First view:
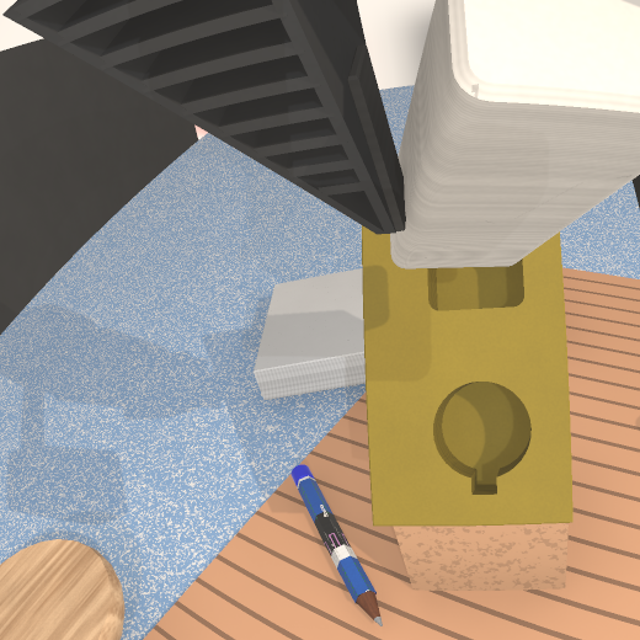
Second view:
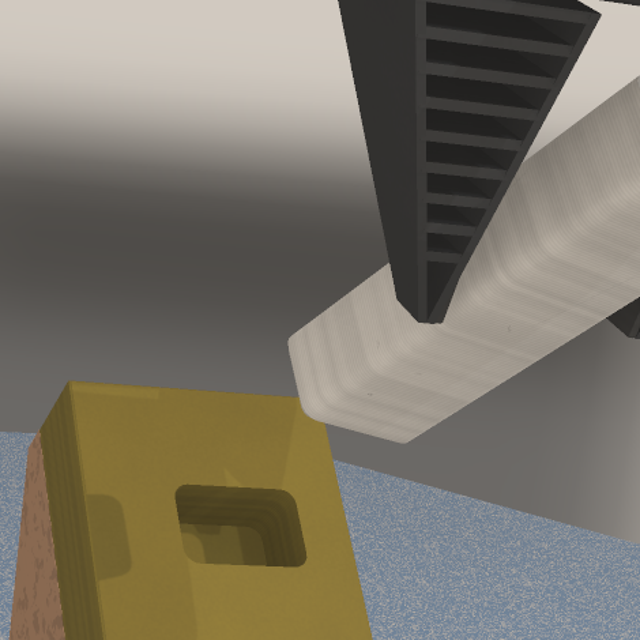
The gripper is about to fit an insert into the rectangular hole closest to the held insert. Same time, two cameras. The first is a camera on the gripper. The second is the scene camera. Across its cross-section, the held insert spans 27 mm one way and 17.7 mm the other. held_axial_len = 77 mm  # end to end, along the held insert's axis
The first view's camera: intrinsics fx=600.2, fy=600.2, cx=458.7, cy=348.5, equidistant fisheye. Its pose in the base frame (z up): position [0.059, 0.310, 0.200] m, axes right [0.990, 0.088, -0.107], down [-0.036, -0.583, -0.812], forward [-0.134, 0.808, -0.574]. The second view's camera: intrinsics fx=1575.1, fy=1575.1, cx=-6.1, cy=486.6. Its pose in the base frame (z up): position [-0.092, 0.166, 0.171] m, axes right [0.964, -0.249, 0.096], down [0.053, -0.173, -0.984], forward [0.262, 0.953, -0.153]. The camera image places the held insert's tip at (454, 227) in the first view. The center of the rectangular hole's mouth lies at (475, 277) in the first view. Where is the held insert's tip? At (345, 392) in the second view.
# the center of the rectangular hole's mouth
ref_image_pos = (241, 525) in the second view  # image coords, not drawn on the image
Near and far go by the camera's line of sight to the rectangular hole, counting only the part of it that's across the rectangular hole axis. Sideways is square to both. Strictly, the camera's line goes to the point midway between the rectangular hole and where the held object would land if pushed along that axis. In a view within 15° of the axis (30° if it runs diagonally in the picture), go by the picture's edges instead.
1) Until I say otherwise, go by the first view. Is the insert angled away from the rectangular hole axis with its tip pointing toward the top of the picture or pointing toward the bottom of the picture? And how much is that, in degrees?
1° down
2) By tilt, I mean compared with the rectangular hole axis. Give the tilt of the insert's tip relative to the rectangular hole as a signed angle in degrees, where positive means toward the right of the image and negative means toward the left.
-17°
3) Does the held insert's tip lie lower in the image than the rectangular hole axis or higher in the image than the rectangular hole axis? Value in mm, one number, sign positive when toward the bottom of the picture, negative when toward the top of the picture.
-3
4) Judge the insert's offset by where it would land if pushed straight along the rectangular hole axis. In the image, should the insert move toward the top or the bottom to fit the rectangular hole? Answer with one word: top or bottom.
bottom
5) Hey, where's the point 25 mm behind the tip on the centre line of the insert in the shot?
(479, 189)
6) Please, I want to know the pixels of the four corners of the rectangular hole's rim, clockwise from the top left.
(426, 249), (521, 243), (525, 306), (428, 311)
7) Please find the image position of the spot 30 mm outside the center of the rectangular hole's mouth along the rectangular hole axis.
(463, 256)
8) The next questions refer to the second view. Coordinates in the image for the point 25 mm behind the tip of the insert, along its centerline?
(448, 321)
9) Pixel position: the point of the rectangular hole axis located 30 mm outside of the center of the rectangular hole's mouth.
(304, 453)
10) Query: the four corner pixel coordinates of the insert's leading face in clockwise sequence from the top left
(286, 342), (384, 371), (402, 442), (303, 416)
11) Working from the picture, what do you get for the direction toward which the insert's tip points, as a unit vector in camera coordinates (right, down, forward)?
[-0.54, 0.44, 0.72]
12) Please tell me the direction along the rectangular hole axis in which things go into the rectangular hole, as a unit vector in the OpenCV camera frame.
[-0.27, 0.48, 0.84]
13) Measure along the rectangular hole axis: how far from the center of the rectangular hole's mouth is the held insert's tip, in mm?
47 mm
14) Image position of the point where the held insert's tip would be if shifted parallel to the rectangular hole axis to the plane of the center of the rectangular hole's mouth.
(239, 514)
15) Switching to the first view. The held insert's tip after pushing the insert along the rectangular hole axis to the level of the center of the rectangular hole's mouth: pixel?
(475, 268)
